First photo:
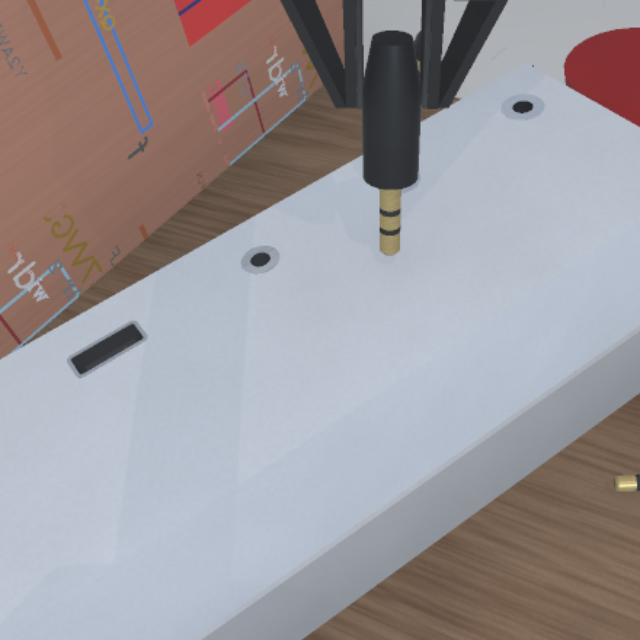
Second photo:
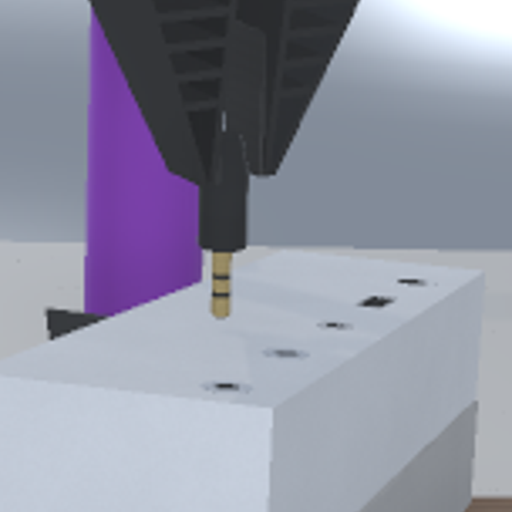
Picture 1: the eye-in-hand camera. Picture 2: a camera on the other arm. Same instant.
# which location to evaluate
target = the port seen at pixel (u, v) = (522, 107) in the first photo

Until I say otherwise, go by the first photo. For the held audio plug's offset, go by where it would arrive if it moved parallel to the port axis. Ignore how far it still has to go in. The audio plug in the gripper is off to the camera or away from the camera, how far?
To the camera, 41.2 mm.

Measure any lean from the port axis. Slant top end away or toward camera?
toward

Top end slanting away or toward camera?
away

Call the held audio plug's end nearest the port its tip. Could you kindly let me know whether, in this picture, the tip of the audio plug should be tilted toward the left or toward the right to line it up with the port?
The tip should be tilted toward the right.

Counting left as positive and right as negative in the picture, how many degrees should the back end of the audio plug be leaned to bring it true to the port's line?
7°

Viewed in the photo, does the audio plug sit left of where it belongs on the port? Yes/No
Yes

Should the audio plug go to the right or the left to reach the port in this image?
The right
